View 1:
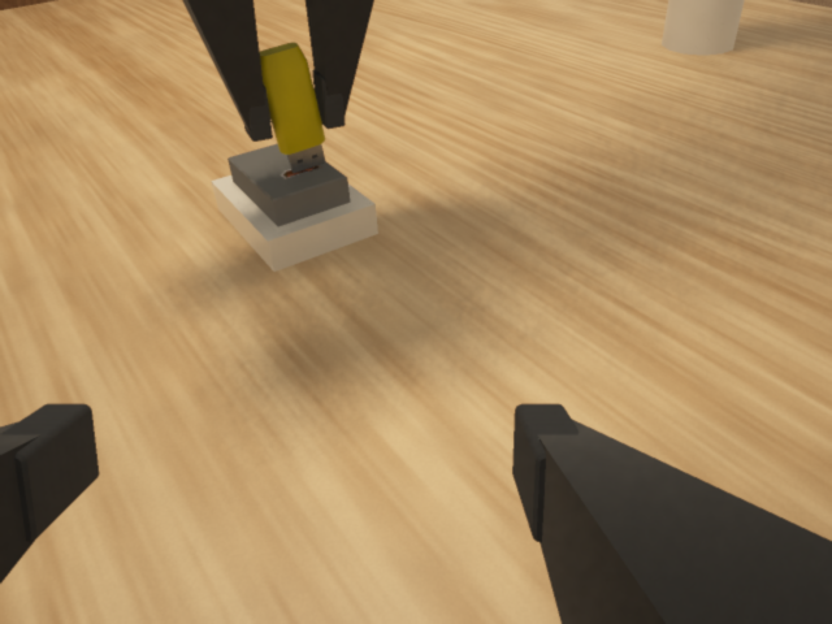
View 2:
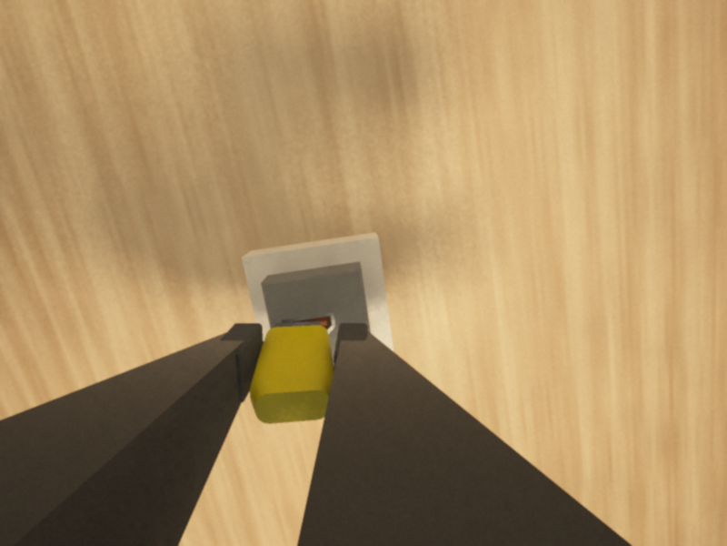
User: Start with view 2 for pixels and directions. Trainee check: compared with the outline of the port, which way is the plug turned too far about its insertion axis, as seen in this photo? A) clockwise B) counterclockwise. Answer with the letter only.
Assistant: A
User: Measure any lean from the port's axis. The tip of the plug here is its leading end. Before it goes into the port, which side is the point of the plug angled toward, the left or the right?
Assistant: It's angled toward the left.
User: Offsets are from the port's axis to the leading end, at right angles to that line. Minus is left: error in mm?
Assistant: -3.2 mm
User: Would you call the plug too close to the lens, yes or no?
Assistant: No
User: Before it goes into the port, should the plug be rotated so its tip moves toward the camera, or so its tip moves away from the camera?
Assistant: It should be rotated so its tip moves toward the camera.
